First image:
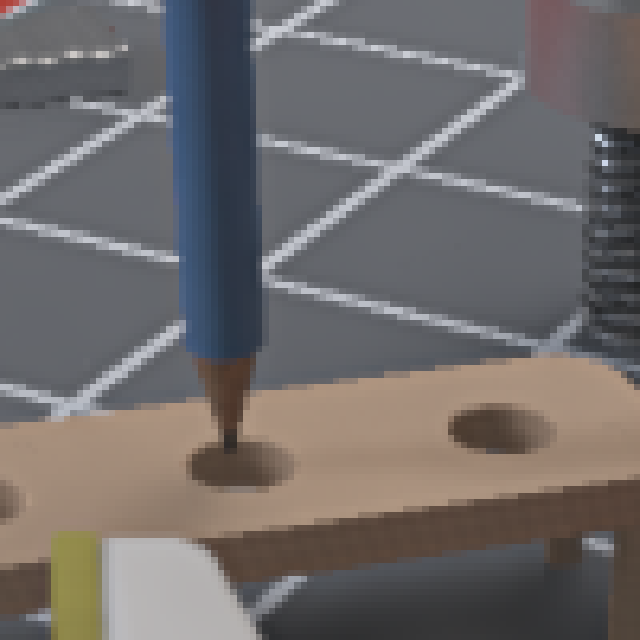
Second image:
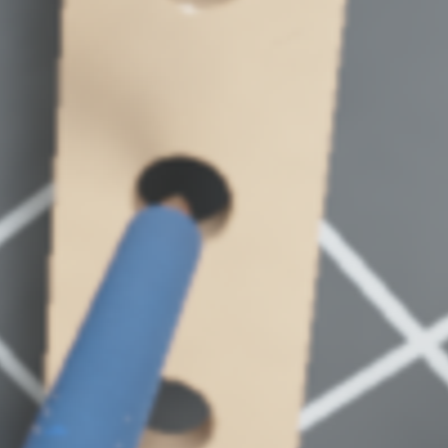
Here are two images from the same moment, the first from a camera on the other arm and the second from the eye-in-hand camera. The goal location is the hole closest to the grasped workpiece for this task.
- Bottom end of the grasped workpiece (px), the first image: (230, 452)
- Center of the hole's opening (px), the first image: (241, 463)
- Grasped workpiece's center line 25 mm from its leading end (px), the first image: (220, 252)
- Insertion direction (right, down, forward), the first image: [0.04, 0.87, 0.49]
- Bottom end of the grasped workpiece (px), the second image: (180, 197)
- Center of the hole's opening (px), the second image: (181, 202)
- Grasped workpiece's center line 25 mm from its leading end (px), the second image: (146, 282)
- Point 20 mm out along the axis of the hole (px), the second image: (171, 280)
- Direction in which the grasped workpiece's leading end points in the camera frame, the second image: [0.31, -0.27, 0.91]
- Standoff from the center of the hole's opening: 1.6 mm
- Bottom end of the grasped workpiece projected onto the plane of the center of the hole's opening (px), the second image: (181, 191)
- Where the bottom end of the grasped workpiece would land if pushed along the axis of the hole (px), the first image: (230, 465)

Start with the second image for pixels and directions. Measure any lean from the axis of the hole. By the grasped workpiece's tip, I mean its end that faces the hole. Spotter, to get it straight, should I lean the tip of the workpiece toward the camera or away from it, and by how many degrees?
Toward the camera, 3°

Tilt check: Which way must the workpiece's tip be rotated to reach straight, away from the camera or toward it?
The tip must be rotated 3° toward the camera.

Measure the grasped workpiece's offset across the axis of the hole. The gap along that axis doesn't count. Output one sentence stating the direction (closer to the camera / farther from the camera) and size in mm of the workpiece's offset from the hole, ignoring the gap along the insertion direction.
The workpiece is 1.3 mm closer to the camera.

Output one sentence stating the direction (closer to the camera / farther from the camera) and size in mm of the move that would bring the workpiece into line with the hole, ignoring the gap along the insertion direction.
Move it 1.3 mm farther from the camera.

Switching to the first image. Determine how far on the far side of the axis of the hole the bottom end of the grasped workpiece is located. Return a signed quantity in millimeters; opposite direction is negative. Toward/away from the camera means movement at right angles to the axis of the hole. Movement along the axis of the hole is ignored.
-0.5
